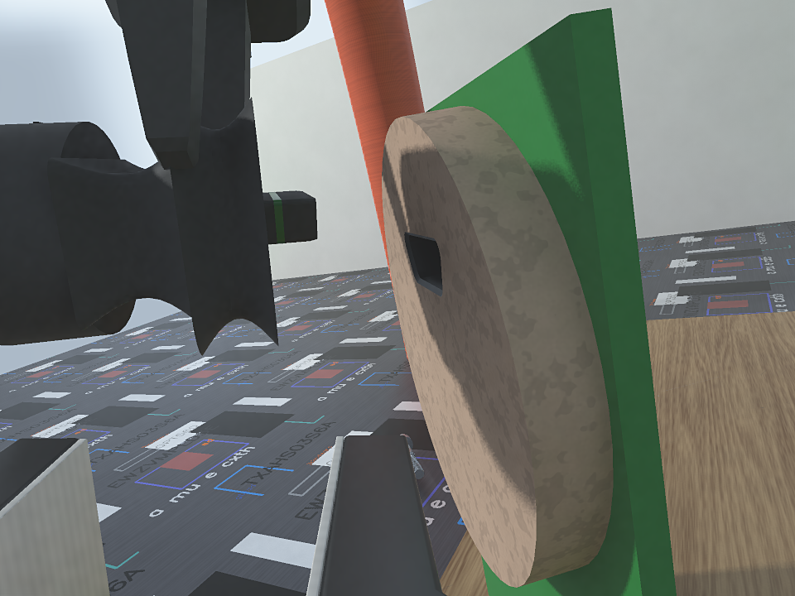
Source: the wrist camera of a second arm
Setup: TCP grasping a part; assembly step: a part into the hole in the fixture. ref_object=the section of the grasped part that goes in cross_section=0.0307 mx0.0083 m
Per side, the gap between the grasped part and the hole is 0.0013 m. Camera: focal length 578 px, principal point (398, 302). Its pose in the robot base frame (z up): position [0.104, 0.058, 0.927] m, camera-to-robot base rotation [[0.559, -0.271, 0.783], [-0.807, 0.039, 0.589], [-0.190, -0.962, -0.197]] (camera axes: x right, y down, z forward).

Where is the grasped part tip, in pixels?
(310, 213)
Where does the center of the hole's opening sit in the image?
(423, 262)
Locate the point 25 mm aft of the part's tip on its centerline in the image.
(183, 222)
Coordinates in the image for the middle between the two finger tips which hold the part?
(209, 234)
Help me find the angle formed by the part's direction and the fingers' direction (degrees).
91
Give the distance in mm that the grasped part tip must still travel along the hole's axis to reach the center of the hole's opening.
23.2 mm
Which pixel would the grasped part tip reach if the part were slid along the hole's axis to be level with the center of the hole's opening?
(417, 192)
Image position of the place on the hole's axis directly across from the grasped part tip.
(324, 283)
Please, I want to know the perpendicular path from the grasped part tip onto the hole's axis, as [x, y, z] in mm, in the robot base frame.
[5.3, 5.4, -16.1]
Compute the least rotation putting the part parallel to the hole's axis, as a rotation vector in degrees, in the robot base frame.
[-5, -5, -3]
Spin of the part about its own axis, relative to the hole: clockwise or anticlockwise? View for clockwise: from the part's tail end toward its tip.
clockwise
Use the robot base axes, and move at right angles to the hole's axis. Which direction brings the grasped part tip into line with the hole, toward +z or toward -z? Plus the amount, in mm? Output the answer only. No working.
16.1 mm -z
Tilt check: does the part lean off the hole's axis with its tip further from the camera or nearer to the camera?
further
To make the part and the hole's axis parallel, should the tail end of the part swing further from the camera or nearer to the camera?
further
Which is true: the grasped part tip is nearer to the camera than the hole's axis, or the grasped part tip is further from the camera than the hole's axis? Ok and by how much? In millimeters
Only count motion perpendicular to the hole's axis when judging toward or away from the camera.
8.9 mm nearer
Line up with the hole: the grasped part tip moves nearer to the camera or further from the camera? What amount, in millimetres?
8.9 mm further
